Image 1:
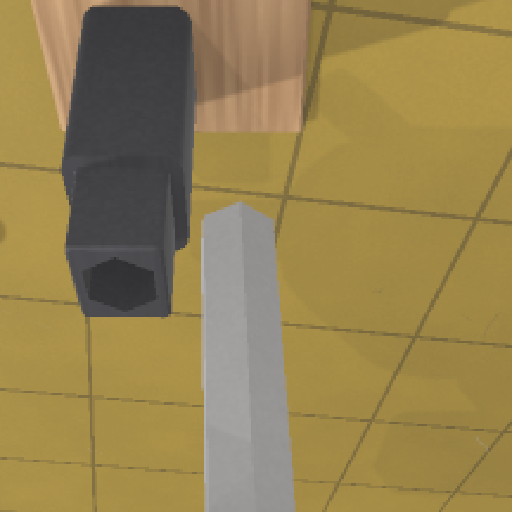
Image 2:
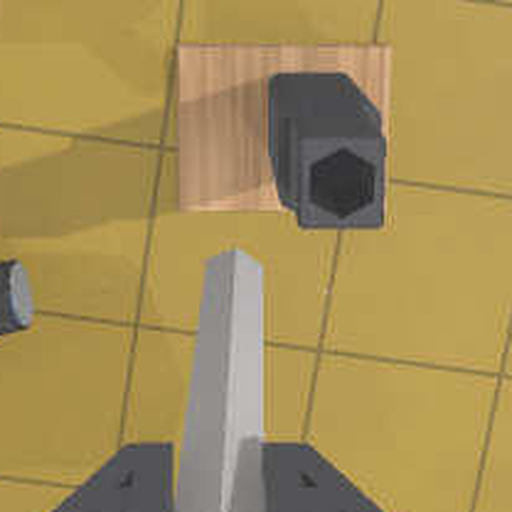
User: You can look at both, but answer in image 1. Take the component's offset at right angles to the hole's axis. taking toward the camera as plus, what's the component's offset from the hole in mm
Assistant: +15.4 mm

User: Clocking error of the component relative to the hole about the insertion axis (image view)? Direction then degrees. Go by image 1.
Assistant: CW 6 deg

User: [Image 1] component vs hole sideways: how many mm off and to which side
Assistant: 14.7 mm, right

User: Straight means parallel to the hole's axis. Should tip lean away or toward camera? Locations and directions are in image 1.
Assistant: toward

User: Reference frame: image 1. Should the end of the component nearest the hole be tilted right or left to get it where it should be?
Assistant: right

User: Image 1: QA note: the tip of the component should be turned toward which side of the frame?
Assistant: Right

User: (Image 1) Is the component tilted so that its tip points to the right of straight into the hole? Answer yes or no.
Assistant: no
